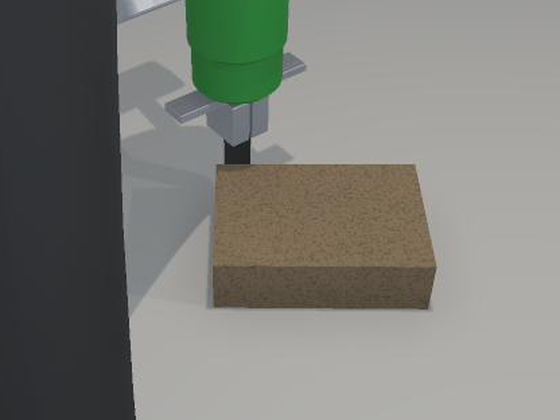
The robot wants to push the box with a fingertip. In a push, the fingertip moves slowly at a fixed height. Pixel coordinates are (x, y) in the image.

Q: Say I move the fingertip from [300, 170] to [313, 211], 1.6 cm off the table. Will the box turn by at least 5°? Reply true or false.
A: false

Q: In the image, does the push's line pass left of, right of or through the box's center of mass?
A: Through it

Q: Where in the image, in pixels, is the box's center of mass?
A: [317, 233]

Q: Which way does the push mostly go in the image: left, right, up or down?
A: down
